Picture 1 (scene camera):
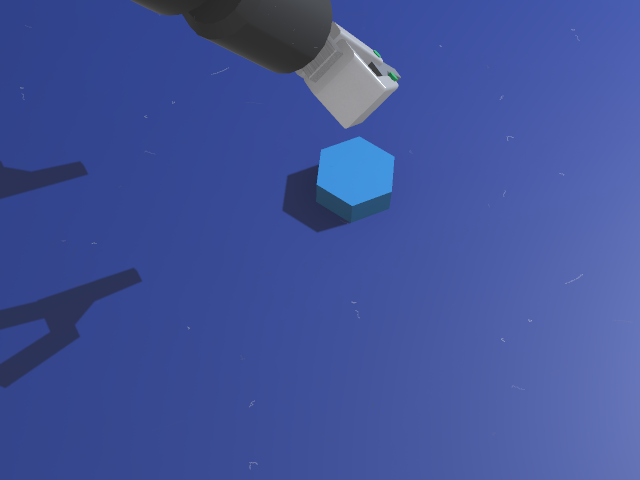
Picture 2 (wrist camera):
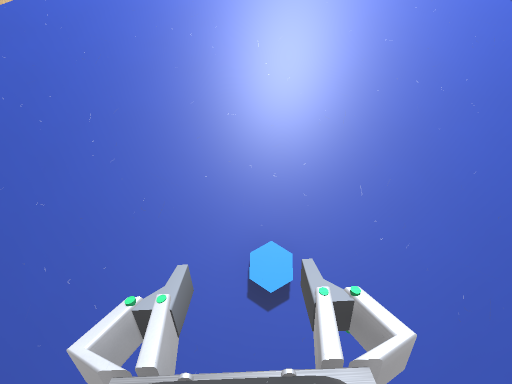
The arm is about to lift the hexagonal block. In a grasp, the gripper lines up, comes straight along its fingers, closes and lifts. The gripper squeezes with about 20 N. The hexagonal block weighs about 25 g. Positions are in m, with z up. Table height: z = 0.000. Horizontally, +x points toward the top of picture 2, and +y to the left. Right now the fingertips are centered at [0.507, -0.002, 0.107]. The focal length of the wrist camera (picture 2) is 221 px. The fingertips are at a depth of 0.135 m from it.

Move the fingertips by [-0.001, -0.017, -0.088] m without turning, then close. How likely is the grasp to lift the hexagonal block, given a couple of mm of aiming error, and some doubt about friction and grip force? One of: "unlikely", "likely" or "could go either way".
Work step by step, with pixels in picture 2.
Open fingertips: [235, 270] and [303, 267]
Their height above the table: 0.020 m
Way in: clear.
The fingers overlap it by 0.006 m from their tips.
Width at the pads: 0.042 m
Once gripped, the pads press on it head-on.
Weight: about 25 g
Center of mass: [270, 265]
The pads can hold that.
Answer: likely

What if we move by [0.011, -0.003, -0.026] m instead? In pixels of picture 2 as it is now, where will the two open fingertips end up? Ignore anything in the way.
[207, 258] and [298, 254]

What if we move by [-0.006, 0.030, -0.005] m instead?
[145, 286] and [252, 281]

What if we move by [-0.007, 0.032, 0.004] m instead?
[135, 291] and [248, 286]

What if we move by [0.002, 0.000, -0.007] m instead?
[194, 273] and [298, 268]

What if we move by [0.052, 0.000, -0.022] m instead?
[205, 202] and [292, 198]

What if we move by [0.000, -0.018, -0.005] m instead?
[222, 277] and [329, 272]

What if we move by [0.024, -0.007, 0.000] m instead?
[204, 238] and [309, 233]

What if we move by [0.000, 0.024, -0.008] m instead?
[158, 276] and [261, 271]
